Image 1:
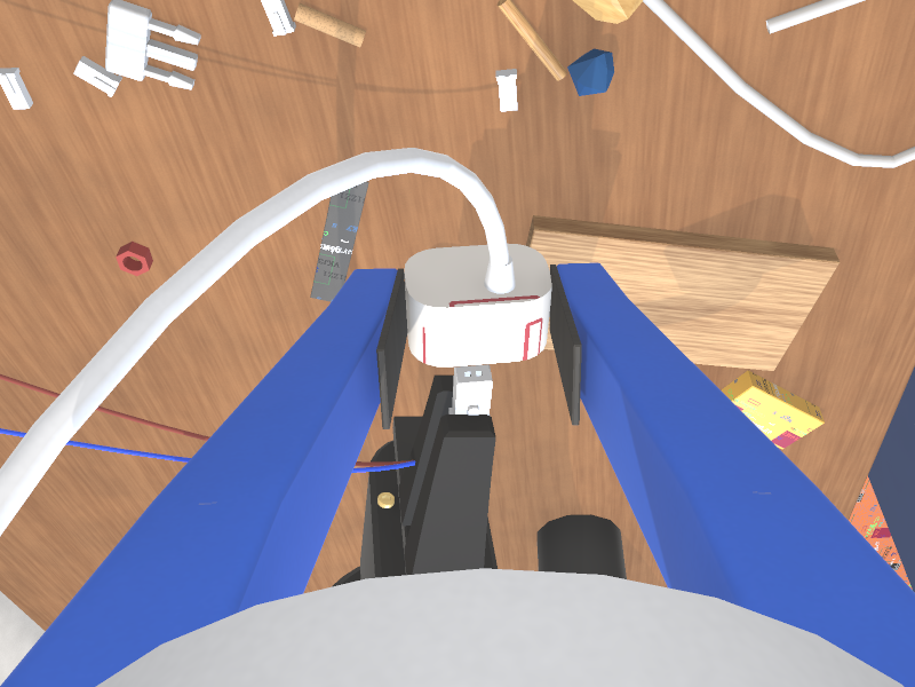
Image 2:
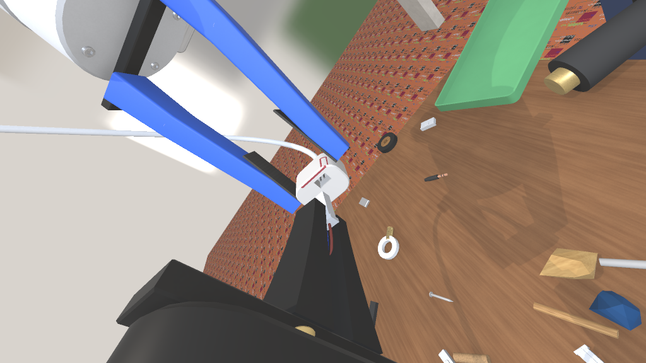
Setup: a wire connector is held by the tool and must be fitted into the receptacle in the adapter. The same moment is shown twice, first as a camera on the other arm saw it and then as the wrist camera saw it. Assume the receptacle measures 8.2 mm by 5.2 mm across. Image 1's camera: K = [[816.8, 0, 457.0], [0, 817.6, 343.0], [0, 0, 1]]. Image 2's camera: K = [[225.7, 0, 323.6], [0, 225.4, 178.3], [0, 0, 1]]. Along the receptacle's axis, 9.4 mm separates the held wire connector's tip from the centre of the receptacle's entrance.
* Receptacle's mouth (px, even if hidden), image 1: (496, 345)
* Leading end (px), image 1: (473, 373)
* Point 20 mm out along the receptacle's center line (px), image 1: (493, 410)
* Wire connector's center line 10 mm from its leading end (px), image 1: (471, 400)
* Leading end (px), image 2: (319, 197)
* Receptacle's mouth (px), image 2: (322, 180)
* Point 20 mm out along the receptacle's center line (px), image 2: (326, 203)
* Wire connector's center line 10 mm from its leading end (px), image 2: (323, 212)
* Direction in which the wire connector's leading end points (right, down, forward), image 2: [-0.19, -0.60, 0.78]
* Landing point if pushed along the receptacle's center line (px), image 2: (318, 187)
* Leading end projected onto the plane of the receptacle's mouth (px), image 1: (474, 341)

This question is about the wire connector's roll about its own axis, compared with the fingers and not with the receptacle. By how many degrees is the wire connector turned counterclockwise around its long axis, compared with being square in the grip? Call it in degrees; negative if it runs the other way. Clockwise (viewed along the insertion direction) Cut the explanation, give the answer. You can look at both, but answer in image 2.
0.0

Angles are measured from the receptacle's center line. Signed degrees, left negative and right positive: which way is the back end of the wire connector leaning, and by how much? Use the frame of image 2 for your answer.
+5.5°

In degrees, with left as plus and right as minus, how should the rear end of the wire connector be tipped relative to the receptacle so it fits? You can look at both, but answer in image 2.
+5.5°

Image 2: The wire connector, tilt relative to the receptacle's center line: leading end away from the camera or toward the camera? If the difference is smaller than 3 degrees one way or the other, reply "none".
Toward

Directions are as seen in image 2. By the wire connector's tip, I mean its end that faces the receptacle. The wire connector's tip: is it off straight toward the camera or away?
Toward, by 7.8°.

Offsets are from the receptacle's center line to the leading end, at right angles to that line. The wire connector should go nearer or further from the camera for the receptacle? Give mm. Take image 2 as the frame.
Nearer, 4.1 mm.

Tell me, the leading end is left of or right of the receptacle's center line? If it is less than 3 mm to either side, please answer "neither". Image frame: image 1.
Left

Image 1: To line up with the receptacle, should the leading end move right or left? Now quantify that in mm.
4.8 mm right
